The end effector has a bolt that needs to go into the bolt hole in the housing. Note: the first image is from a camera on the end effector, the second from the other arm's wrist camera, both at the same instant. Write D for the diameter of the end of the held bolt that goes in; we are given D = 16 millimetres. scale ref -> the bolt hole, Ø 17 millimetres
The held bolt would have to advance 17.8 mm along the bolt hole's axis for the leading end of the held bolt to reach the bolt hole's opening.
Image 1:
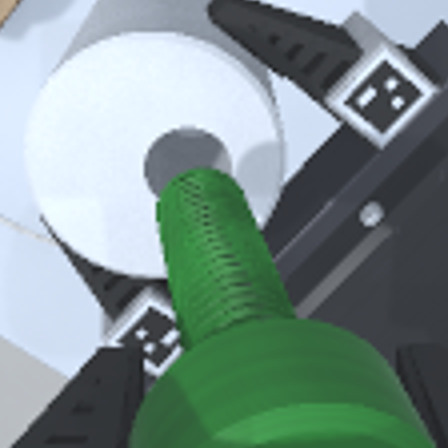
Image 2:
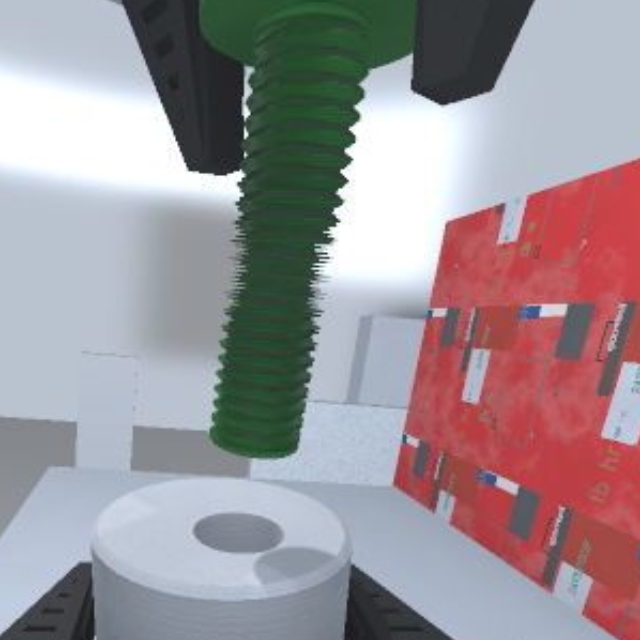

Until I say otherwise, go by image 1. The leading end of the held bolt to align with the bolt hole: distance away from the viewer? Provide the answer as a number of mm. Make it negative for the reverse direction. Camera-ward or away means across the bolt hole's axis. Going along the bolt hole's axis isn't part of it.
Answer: 0.4
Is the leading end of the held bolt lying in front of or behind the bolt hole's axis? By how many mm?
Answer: 0.4 mm in front
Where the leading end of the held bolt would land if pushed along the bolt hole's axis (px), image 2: x=249, y=535
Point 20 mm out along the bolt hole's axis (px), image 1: x=185, y=215
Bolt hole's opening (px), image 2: x=238, y=531
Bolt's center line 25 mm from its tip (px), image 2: x=275, y=293
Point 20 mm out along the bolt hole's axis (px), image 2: x=241, y=427
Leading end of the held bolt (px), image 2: x=253, y=442
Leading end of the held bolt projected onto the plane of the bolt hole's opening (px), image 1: x=202, y=168
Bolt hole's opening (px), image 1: x=188, y=169
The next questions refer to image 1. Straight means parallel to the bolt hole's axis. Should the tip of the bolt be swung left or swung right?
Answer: It should be swung right.
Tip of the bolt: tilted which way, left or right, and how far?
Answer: 8° to the left
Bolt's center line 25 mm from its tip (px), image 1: x=223, y=283
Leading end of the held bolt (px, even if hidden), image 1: x=201, y=208
